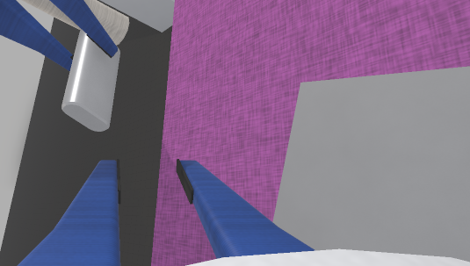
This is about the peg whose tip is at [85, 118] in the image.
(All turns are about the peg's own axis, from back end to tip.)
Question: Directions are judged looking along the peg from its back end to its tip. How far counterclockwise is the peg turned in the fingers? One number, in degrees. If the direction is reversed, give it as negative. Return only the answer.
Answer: 16

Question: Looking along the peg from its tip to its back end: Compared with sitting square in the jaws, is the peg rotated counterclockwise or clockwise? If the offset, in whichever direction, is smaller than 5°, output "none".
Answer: Clockwise

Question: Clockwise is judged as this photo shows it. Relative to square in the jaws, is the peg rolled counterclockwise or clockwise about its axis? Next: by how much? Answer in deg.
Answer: Clockwise, 16°

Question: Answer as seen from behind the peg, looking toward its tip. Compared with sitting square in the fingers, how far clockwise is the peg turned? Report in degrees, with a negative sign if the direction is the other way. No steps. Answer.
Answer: -16
